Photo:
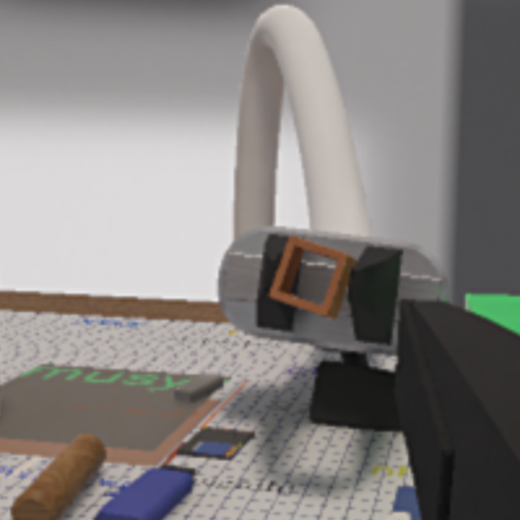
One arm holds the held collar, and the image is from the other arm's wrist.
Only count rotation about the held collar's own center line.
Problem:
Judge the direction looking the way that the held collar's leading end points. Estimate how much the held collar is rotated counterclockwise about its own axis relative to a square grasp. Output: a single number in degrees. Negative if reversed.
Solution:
+12

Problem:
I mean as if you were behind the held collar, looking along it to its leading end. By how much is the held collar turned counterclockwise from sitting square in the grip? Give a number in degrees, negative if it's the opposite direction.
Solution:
+12
